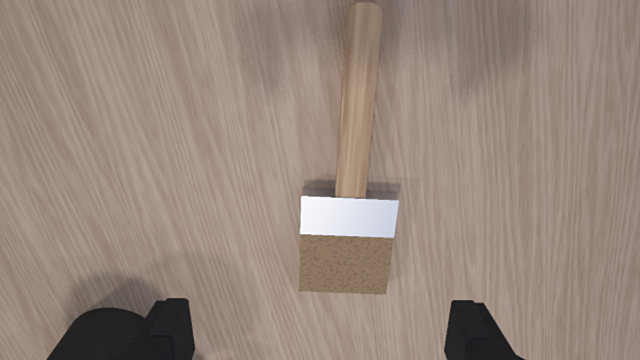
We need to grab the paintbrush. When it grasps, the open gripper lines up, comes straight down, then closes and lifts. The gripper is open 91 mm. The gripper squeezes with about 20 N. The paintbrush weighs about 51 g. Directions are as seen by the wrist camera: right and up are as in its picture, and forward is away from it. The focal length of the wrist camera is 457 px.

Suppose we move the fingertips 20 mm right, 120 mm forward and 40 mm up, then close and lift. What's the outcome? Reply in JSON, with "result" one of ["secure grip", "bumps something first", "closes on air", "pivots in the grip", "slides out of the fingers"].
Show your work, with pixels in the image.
Open fingertips: (278, 199) and (425, 200)
Their height above the table: 6 mm
Way in: clear.
The fingers overlap it by 7 mm from their tips.
Width at the pads: 58 mm
Once gripped, the pads press on it head-on.
Weight: about 51 g
Center of mass: (349, 198), 2 mm horizontally from the middle of where it's gripped
The pads can hold that.
Answer: {"result": "secure grip"}

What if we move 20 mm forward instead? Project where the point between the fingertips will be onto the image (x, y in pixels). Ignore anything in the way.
(319, 309)

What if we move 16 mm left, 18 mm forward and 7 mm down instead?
(280, 328)

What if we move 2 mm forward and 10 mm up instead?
(319, 296)

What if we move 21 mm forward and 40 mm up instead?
(319, 208)
